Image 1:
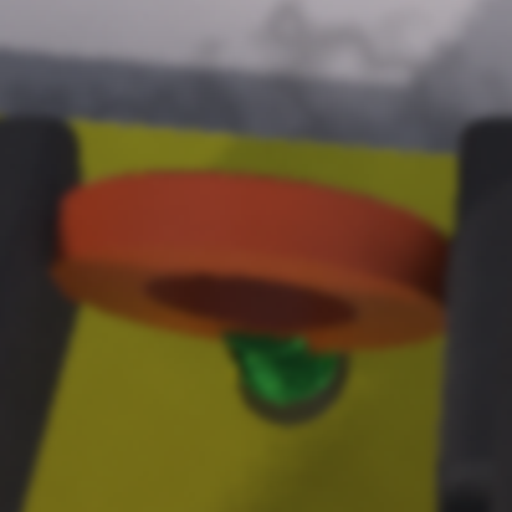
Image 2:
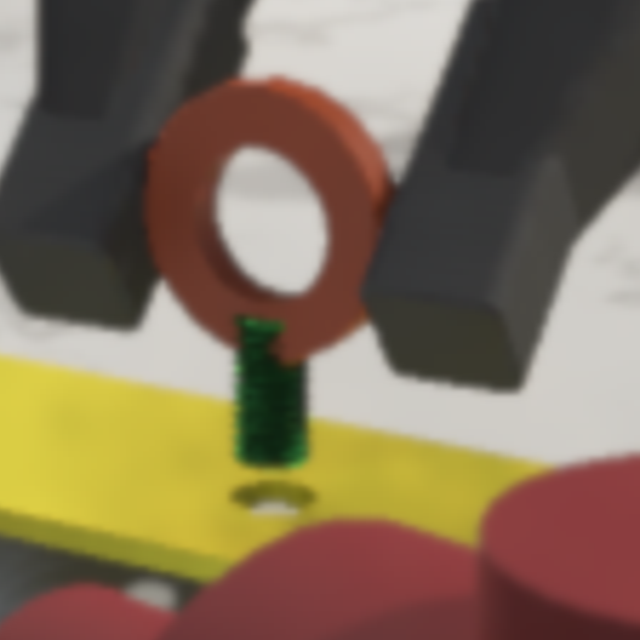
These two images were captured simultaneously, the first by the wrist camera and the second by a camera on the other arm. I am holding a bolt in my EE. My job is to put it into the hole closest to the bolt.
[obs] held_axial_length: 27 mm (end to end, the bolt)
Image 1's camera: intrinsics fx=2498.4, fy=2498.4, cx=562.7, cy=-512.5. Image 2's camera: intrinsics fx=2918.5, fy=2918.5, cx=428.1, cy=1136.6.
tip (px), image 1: (287, 346)
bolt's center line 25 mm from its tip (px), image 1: (241, 220)
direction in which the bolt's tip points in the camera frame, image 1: [-0.01, 0.52, 0.85]
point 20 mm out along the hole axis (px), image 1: (255, 269)

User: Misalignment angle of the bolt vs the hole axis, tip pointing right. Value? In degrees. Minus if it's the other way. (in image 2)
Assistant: 0.2
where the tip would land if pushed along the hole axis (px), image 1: (291, 358)
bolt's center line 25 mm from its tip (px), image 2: (270, 108)
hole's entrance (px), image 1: (291, 363)
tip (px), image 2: (272, 459)
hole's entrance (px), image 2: (273, 496)
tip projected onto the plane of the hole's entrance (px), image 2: (272, 497)
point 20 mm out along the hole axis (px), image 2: (273, 223)
